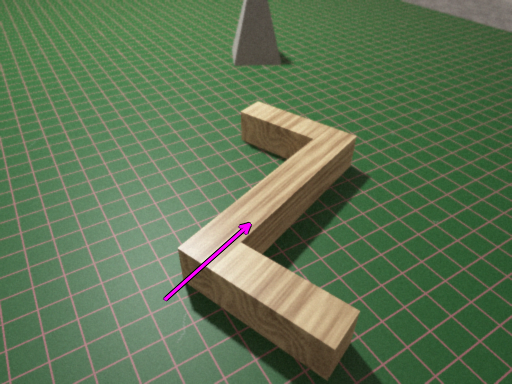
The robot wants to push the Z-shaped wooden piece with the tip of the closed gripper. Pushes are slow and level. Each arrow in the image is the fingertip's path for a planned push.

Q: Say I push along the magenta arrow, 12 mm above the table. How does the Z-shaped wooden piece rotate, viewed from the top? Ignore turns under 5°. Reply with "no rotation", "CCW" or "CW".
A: no rotation
